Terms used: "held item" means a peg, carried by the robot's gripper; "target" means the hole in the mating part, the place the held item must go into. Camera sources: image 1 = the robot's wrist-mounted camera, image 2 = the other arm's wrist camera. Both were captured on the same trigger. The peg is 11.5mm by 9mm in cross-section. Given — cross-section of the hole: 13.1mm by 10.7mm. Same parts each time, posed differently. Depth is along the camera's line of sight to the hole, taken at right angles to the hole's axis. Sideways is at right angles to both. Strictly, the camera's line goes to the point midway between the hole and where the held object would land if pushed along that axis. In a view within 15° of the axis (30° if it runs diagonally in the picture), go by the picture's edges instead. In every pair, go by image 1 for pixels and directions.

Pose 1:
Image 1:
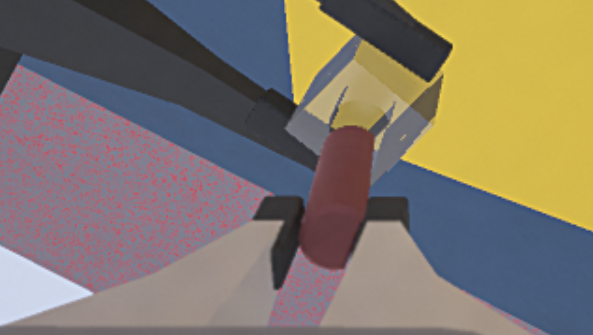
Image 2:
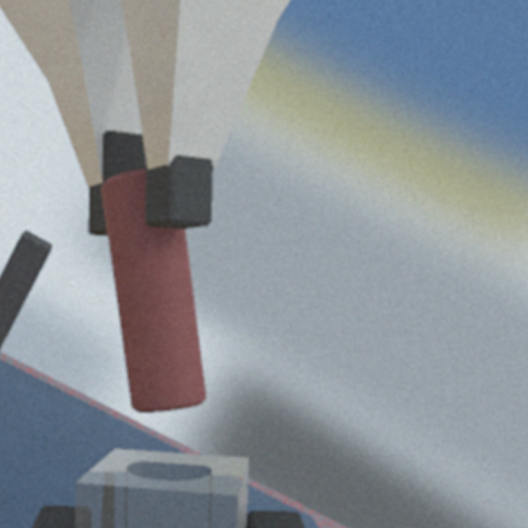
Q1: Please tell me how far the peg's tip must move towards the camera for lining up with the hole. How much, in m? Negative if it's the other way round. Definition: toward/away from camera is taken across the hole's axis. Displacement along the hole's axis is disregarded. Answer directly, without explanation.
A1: -0.0001
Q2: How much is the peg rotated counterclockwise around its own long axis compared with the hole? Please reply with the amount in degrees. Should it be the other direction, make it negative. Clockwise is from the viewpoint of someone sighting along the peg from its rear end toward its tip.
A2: 19
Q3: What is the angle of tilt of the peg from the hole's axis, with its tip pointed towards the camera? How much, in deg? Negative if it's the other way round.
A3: -8
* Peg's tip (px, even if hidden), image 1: (351, 150)

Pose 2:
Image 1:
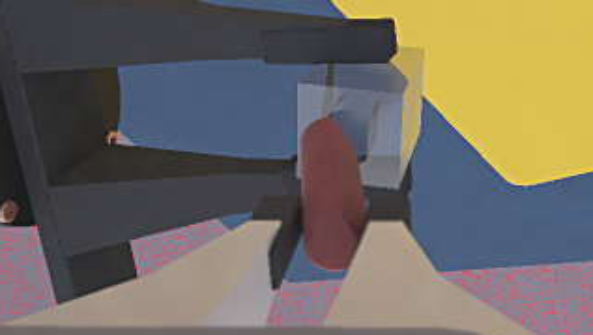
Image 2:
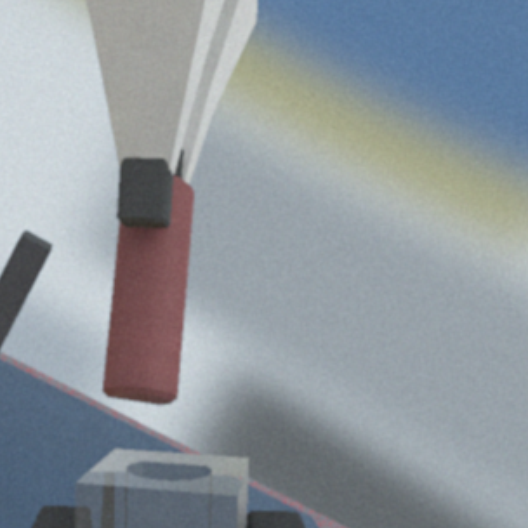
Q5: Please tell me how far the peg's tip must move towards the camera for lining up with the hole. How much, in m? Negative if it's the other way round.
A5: -0.0035
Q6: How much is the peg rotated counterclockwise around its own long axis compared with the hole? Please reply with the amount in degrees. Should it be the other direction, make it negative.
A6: 32
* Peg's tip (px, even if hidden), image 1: (329, 140)

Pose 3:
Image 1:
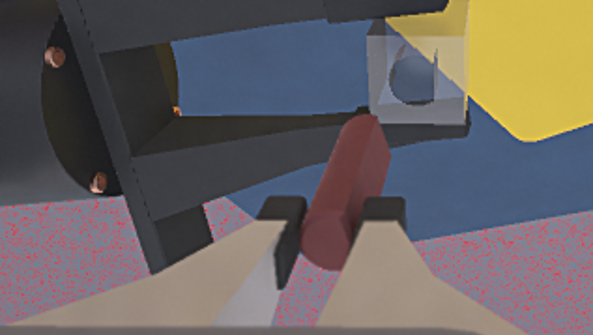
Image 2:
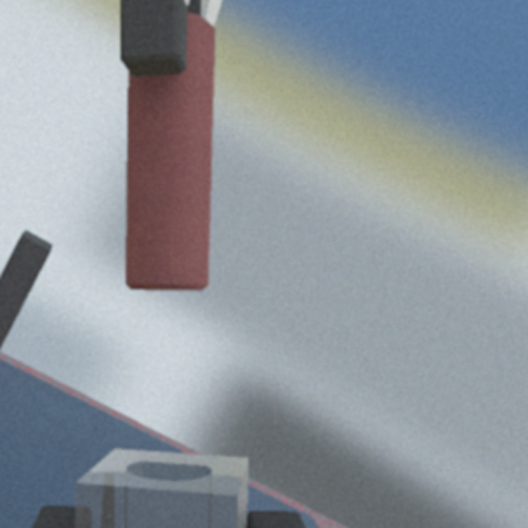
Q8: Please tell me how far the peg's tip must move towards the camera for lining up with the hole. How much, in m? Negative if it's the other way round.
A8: 0.0021
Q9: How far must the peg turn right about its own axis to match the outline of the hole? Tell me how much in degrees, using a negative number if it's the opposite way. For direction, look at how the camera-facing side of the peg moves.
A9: 16
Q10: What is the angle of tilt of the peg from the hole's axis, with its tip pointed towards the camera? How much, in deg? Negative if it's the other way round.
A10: 0
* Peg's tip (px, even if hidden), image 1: (369, 138)

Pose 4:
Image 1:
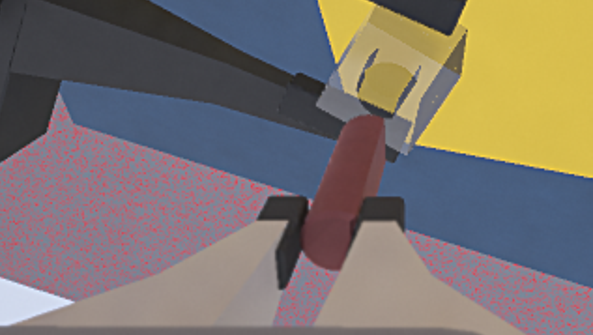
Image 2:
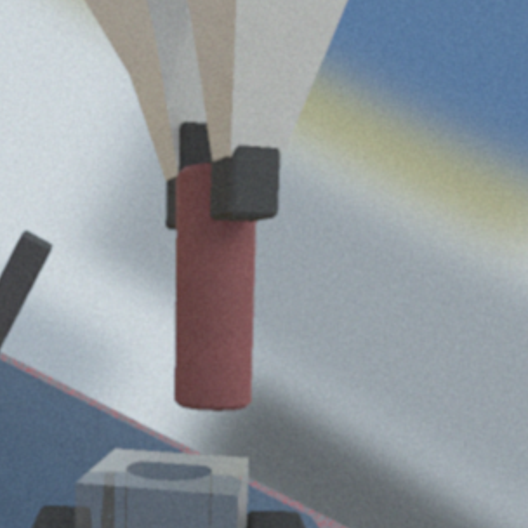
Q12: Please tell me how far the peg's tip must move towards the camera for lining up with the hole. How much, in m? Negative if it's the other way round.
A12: 0.0063
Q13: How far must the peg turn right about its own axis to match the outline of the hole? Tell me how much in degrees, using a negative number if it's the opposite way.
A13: 31
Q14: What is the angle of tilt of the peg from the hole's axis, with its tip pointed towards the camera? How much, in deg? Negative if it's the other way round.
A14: 0
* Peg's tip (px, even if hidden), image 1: (369, 138)

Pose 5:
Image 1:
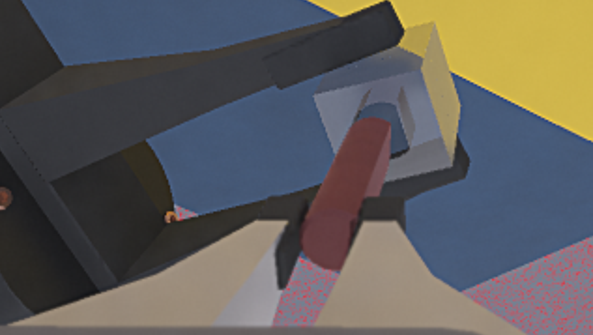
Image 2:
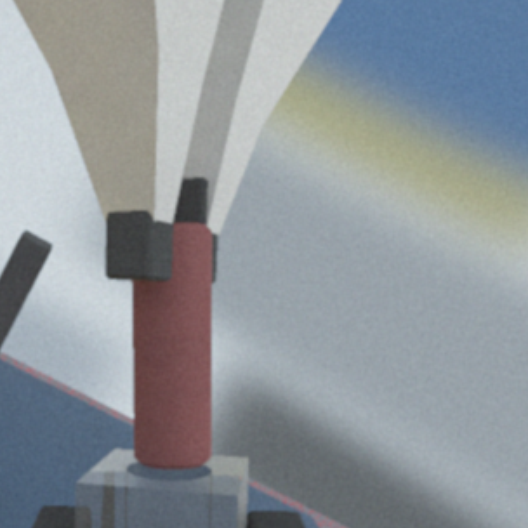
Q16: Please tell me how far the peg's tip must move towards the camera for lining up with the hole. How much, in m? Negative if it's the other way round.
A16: 0.0018
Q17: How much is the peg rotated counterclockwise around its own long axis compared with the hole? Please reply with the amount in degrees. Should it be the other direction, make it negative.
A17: -20
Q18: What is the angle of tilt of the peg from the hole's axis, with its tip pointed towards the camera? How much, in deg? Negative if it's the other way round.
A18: -1
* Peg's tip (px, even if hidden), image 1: (374, 141)
